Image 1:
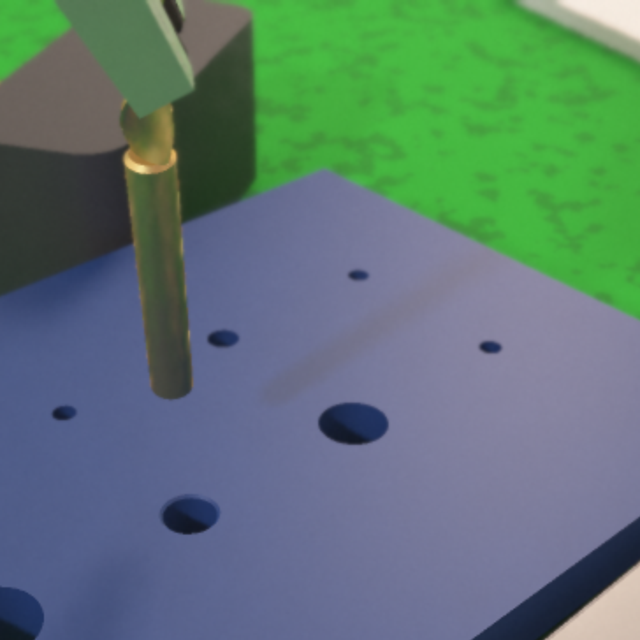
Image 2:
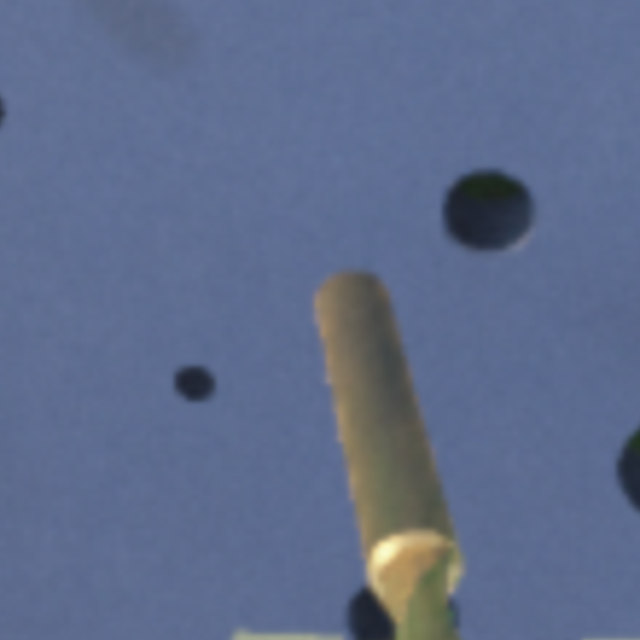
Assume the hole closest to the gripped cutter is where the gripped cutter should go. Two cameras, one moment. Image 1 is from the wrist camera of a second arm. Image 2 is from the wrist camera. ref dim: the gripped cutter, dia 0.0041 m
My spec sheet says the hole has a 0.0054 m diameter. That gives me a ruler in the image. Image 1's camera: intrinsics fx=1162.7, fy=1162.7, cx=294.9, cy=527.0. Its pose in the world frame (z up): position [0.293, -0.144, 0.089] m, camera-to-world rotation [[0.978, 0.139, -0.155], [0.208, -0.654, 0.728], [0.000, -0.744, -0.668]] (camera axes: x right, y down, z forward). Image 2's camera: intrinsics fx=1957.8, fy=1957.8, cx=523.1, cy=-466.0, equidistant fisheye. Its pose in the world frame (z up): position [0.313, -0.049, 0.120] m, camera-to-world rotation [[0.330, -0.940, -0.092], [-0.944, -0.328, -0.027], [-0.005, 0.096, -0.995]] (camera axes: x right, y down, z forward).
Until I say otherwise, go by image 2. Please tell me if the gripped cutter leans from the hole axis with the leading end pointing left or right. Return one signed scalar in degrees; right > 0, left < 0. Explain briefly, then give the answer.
Leading end at [352, 299]
20 mm back along its center line: [399, 499]
If it were straight, that would be at [314, 498]
The difference has a component of 83.7 px right
At about 22.19 px/mm, that's 83.7 / 22.19 = 3.8 mm
Its rear end leans asin(3.8 / 20) = 11° that way, so its leading end points left
Answer: -11

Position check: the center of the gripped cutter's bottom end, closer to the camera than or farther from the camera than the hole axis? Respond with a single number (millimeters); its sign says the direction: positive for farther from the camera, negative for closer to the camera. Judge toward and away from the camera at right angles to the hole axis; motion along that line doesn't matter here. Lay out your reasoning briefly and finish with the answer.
Image 2: leading end at [352, 299], hole at [488, 213]
Image 1: leading end at [172, 387], hole at [189, 513]
Let g be the gap along the axis, d the offset away from image 2's camera, and s the offset to the right in image 2
s ≈ -7.0 mm
In image 2 it looks 5.2 mm out along the axis: 0.43 g + 0.9 d + 0.06 s = 5.2
In image 1 it looks 12.2 mm out along the axis: 0.75 g + 0.08 d - 0.65 s = 12.2
Solving: g = 10.0 mm, d = 1.4 mm
Answer: +1.4

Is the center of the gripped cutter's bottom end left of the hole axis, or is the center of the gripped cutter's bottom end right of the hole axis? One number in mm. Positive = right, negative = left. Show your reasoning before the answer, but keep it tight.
Leading end at [352, 299], hole at [488, 213]
Gap along the axis ≈ 10.0 mm
Pushed straight in, it lands at [366, 221]
Its miss has a component of 119.7 px left
Scale that way ≈ 17.0 px/mm
Offset = 119.7 / 17.0 = 7.0 mm
Answer: -7.0

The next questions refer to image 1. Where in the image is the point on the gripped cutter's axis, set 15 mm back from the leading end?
[160, 264]

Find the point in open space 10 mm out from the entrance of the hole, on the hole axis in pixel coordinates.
[183, 431]

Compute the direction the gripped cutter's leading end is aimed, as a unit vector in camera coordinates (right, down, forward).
[-0.02, 0.60, 0.80]

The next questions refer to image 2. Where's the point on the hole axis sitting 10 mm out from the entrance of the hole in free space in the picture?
[484, 290]

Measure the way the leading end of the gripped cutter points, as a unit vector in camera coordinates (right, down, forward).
[-0.18, -0.10, 0.98]

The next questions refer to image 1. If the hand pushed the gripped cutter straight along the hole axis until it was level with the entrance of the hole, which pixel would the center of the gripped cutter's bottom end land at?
[179, 468]
